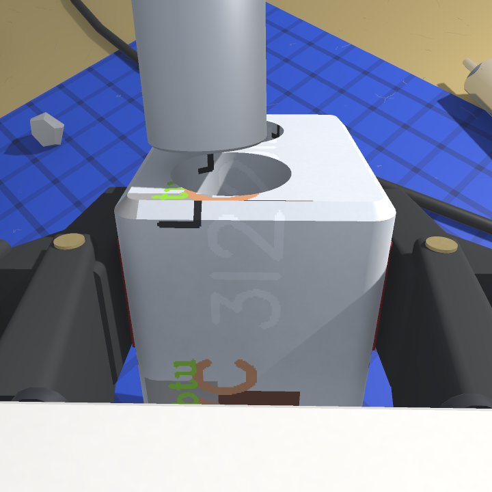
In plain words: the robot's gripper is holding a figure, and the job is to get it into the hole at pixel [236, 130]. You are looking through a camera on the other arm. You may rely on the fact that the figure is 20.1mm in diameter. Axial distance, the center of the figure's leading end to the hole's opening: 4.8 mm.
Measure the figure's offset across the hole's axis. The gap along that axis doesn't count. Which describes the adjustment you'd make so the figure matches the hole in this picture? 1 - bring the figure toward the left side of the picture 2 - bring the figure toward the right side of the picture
2
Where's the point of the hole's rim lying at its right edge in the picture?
(283, 129)
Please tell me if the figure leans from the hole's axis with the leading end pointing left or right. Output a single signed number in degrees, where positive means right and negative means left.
1
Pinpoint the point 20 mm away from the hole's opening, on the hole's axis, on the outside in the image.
(235, 29)
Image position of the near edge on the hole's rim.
(238, 144)
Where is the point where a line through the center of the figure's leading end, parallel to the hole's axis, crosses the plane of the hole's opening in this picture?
(208, 167)
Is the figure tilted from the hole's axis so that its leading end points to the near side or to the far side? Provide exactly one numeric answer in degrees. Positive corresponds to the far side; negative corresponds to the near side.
-5
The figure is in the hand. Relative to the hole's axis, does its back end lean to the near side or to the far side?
far side
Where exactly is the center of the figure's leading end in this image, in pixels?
(207, 140)
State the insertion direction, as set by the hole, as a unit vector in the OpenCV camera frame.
[0.00, 0.87, 0.50]
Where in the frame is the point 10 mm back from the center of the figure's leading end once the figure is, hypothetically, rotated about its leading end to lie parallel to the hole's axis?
(205, 78)
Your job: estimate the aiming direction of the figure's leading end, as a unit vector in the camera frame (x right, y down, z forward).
[0.03, 0.91, 0.42]
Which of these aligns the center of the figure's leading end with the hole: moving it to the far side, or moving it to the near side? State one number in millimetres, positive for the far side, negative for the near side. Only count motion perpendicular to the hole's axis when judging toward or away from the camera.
22.9
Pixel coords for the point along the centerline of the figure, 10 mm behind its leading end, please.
(203, 78)
